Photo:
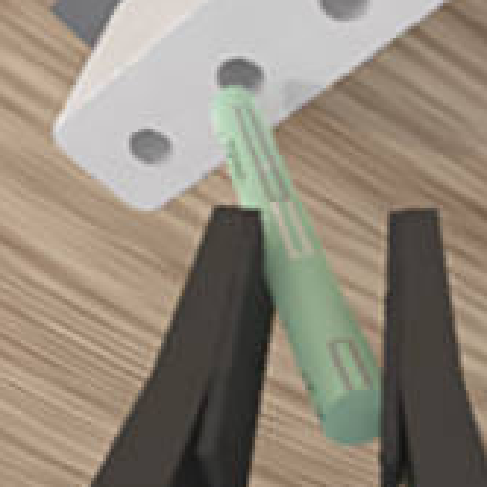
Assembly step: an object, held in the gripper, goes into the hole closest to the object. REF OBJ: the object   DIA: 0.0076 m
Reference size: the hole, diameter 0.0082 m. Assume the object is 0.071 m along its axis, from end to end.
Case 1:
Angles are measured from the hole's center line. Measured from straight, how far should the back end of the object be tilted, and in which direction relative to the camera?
15°, away from the camera
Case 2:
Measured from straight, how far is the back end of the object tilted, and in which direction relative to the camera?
15°, toward the camera
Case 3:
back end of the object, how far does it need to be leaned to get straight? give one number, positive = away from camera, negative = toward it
+15°
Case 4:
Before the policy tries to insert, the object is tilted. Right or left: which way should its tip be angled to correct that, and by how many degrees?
Right, 15 degrees
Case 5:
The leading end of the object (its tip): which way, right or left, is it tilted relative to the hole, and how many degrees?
Left, 15°
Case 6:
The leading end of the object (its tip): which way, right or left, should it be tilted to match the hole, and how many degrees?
Right, 15°
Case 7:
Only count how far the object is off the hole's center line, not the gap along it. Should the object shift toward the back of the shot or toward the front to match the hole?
Toward the front
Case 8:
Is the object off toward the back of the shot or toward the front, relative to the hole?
Toward the back
